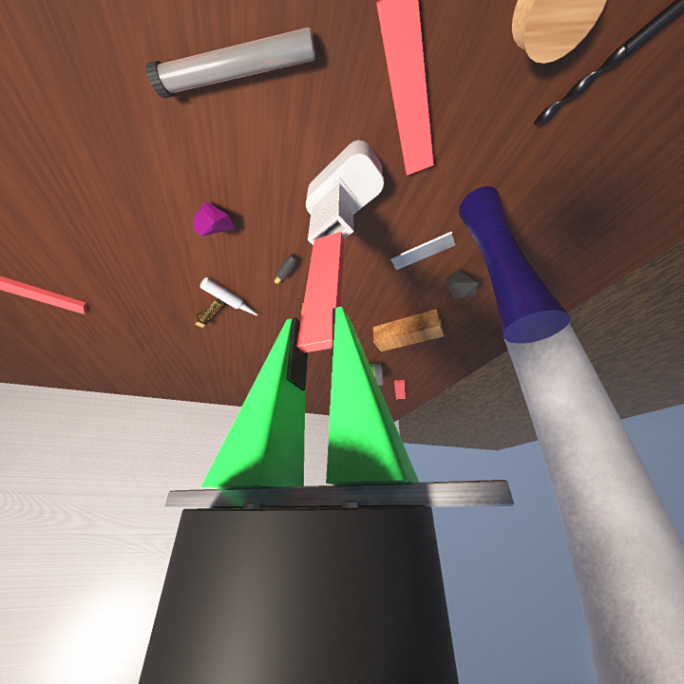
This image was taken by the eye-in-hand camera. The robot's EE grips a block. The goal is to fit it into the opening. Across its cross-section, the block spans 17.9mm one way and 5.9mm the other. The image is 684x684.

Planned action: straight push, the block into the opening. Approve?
No. Roll the block 21 degrees anticlockwise, as seen from its tail end. Then slide it straight in.
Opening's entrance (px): (330, 235)
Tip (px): (329, 239)
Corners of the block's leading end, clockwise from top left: (314, 239), (341, 231), (344, 239), (318, 247)
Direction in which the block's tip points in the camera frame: [0.04, -0.82, 0.57]
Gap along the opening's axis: 4.4 mm
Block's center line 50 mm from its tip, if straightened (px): (325, 300)
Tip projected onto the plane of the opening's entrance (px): (329, 235)
